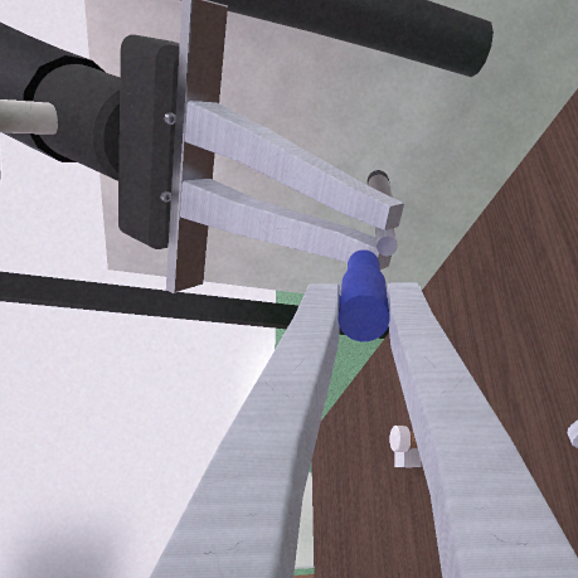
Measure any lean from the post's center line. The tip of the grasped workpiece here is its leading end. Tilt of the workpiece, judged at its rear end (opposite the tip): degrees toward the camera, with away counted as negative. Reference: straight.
2°

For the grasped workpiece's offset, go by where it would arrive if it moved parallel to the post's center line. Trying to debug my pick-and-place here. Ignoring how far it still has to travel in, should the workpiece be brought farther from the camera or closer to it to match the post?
Closer

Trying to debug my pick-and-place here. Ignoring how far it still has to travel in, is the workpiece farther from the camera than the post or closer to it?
Farther

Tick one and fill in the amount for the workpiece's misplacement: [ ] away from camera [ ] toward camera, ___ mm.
Away from camera, 6.2 mm

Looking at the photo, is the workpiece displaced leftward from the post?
Yes

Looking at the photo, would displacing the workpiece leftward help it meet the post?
No

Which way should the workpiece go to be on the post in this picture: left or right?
right
